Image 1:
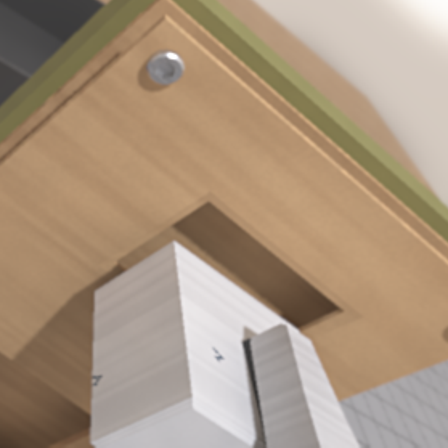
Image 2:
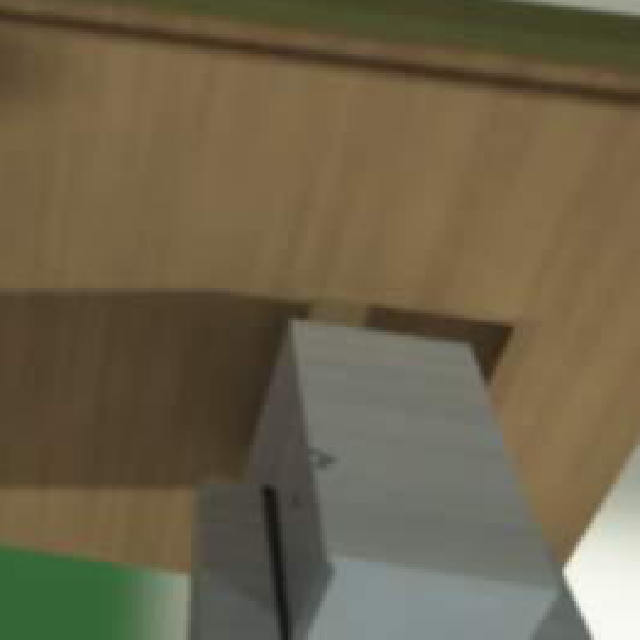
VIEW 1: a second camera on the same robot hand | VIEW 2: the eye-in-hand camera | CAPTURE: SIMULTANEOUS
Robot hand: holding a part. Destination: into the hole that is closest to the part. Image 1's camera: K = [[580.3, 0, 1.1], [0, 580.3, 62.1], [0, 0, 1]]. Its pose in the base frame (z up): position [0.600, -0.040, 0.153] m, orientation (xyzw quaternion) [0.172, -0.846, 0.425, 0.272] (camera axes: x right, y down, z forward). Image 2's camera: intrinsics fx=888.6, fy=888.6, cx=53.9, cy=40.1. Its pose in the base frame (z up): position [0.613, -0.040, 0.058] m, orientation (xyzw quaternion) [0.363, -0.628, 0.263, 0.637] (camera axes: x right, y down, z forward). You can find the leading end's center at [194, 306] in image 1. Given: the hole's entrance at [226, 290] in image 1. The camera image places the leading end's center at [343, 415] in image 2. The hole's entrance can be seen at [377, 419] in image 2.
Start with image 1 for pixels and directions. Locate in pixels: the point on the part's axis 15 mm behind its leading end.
[205, 386]
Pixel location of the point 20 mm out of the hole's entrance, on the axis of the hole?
[243, 393]
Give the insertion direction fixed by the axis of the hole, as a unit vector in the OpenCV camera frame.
[0.20, -0.48, 0.85]
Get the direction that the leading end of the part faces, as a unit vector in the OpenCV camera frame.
[0.16, -0.51, 0.84]
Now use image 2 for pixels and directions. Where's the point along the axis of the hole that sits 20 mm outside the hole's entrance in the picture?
[418, 575]
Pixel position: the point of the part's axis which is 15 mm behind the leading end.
[367, 535]
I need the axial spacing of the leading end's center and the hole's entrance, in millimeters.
2.9
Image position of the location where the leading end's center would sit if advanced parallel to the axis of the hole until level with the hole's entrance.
[339, 396]
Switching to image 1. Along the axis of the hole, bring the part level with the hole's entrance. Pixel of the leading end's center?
[193, 294]
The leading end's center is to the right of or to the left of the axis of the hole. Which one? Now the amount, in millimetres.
6.0 mm left
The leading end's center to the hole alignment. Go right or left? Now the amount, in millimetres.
6.0 mm right
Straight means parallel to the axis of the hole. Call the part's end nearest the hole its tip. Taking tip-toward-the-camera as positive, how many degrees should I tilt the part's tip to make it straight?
-2 degrees
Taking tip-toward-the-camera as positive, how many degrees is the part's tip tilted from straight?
2 degrees
